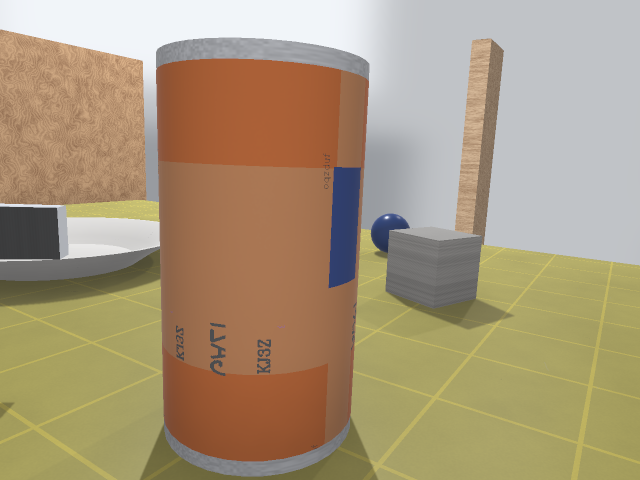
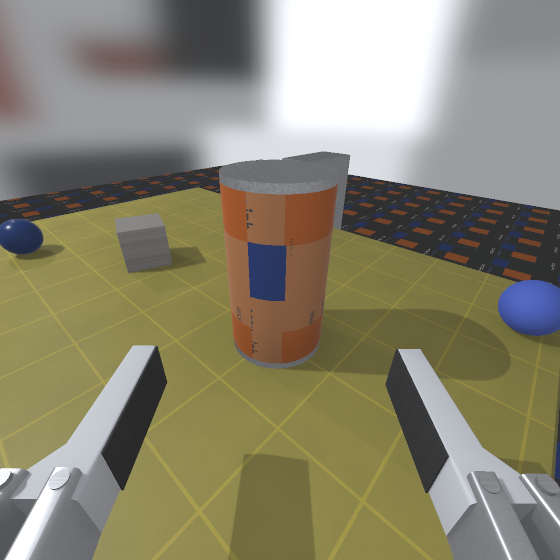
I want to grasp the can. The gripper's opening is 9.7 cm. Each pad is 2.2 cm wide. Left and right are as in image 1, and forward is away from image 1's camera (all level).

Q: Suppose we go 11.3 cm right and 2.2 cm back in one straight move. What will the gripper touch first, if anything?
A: The can
